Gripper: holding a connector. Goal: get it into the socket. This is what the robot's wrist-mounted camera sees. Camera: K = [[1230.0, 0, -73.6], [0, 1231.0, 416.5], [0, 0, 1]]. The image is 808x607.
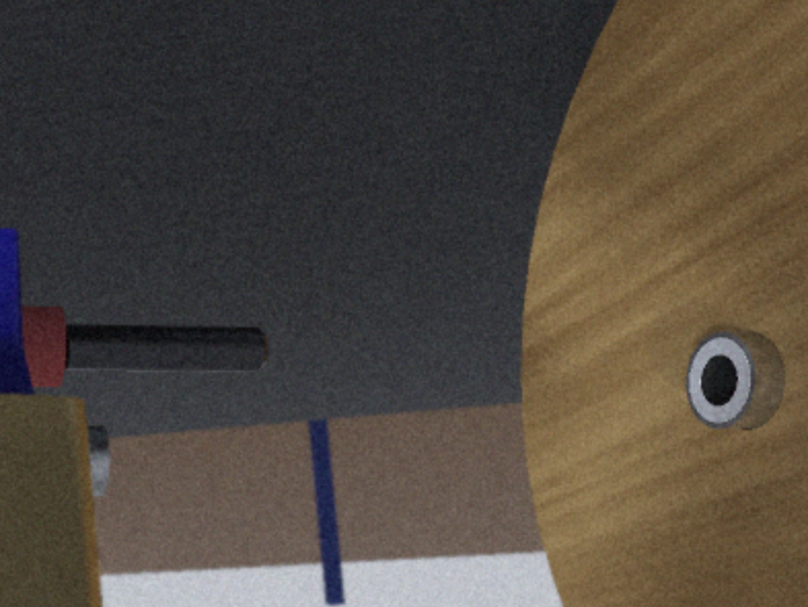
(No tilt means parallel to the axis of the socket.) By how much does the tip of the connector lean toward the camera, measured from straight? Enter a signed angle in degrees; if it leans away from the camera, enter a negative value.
2°
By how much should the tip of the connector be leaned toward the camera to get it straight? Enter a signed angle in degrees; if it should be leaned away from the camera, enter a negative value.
-2°
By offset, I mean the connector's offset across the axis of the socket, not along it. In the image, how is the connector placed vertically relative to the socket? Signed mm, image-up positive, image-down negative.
+1.6 mm
